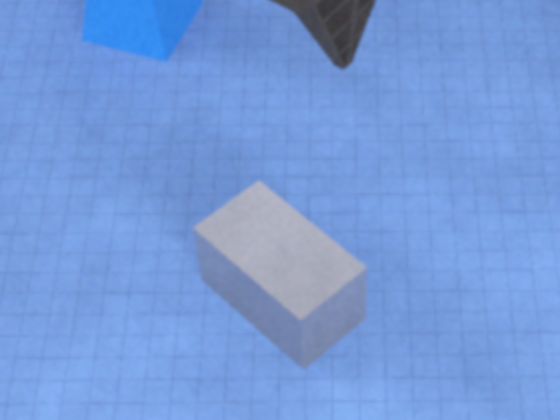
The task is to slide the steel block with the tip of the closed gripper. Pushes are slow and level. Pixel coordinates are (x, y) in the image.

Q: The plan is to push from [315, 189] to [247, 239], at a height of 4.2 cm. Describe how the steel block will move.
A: It slides, and turns counterclockwise by about 35° (seen from above).
